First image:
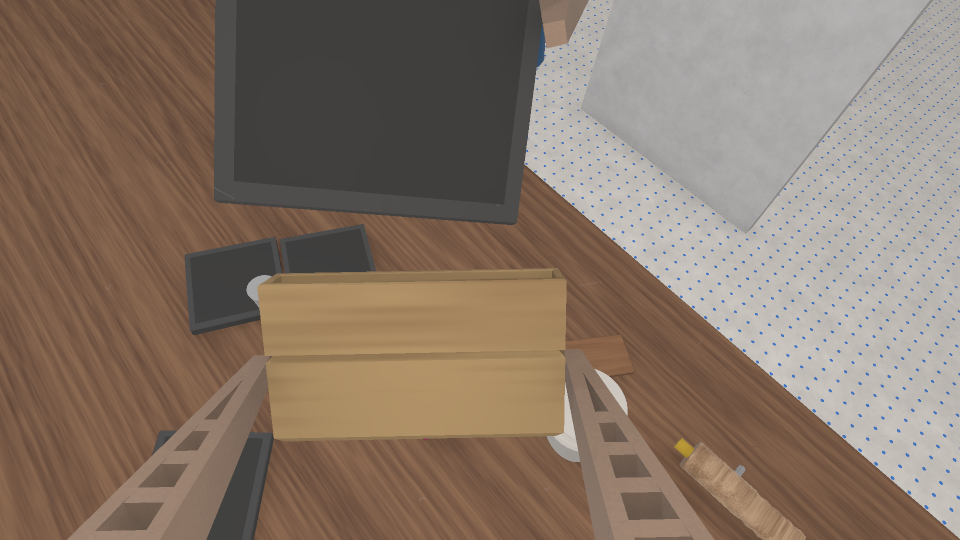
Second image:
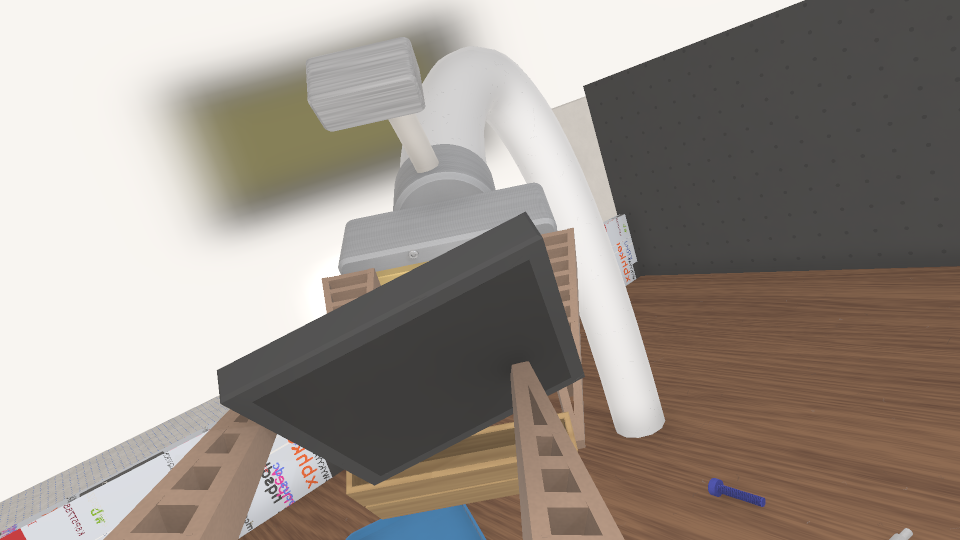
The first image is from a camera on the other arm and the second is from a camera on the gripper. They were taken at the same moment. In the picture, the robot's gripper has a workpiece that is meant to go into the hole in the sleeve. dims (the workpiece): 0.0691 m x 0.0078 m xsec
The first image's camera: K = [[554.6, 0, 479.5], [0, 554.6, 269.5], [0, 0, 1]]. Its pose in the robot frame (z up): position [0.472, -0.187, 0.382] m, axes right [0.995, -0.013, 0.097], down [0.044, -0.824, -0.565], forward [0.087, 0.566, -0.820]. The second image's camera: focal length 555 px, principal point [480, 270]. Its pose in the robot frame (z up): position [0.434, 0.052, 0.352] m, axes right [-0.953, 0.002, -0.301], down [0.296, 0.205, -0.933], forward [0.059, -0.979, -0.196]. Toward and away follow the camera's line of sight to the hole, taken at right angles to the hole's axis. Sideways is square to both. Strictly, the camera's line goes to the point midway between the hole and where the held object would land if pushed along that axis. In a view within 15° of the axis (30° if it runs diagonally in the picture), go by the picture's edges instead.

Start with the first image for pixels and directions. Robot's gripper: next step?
Swing the workpiece's rear end 7° left, pivoting on its leading end. Turn it 14° clockwise, as seen from its rear end. Shift the workpiece 8.8 mm right and 1.6 mm to the far side. Then guide it straight in.

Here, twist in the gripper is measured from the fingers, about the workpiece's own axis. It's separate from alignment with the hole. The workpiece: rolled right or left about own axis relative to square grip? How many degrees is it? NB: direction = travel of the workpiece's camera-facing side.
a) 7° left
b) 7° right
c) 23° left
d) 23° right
d

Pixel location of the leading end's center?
[374, 212]

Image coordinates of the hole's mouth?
[414, 276]

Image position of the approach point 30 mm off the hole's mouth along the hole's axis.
[409, 153]

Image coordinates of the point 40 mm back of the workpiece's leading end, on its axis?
[387, 34]

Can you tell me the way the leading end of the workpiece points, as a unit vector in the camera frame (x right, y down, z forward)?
[-0.11, 0.97, 0.22]

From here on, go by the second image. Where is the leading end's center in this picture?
[475, 420]

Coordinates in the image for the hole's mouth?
[458, 451]

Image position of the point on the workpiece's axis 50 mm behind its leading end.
[415, 349]

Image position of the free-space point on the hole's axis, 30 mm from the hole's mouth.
[439, 419]

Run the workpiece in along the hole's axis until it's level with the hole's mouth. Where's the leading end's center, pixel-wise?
[483, 437]

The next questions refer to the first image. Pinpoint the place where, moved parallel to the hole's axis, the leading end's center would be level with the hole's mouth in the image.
[378, 279]
